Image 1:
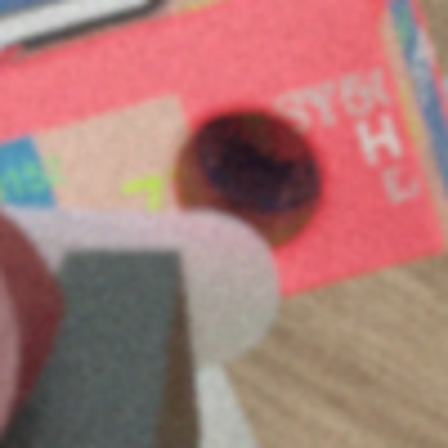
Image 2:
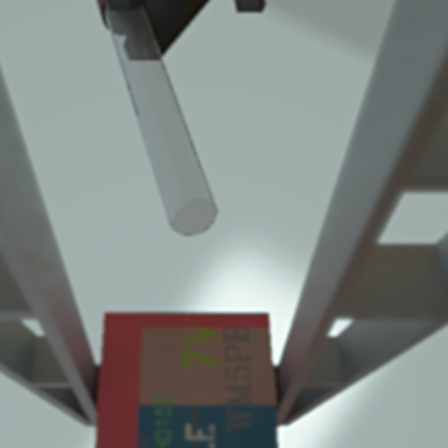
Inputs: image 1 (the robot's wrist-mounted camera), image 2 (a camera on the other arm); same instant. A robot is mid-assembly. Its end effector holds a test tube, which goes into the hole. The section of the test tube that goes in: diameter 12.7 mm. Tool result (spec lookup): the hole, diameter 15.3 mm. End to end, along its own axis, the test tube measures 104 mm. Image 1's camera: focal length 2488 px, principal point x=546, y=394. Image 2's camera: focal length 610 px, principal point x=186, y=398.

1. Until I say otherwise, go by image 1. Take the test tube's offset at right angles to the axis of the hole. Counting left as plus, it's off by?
-1.7 mm

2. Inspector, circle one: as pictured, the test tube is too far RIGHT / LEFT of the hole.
Right

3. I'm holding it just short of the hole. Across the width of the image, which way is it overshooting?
To the right.

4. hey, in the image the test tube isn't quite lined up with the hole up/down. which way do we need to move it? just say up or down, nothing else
down

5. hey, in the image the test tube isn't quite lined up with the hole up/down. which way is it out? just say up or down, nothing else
up

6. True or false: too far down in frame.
False

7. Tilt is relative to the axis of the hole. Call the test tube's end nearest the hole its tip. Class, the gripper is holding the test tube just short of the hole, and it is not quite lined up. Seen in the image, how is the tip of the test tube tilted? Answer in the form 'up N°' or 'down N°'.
down 14°

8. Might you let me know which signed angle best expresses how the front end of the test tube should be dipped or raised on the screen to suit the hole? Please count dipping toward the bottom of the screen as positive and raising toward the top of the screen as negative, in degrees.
-14°
